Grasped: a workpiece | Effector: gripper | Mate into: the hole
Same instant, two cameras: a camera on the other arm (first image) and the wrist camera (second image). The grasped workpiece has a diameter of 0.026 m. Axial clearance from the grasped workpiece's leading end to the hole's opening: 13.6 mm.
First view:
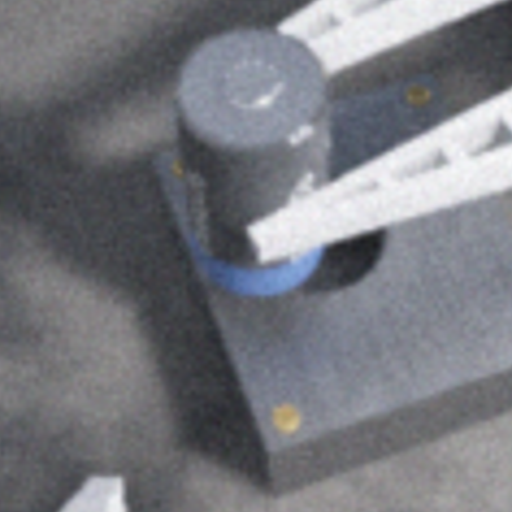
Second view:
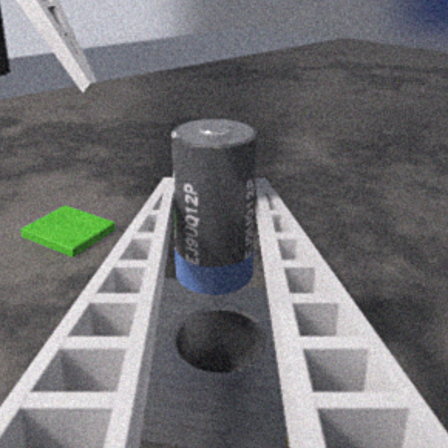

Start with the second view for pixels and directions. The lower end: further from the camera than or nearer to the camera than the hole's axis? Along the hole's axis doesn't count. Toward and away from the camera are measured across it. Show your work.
The second view: lower end at (214, 271), hole at (220, 336)
The first view: lower end at (257, 238), hole at (318, 231)
Let g be the gap along the axis, d the offset away from the second view's camera, and s the offset to the right in the second view
s ≈ -1.8 mm
In the second view it looks 20.5 mm out along the axis: 0.75 g + 0.66 d = 20.5
In the first view it looks -1.9 mm out along the axis: 0.5 g - 0.48 d + 0.72 s = -1.9
Solving: g = 13.7 mm, d = 15.5 mm
Answer: further
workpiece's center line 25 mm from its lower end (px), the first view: (255, 169)
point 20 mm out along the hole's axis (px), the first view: (321, 180)
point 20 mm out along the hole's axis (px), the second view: (220, 283)
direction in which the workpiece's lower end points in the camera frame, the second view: [0.00, 0.94, 0.34]
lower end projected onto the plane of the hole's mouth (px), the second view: (214, 304)
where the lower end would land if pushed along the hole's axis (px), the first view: (258, 270)
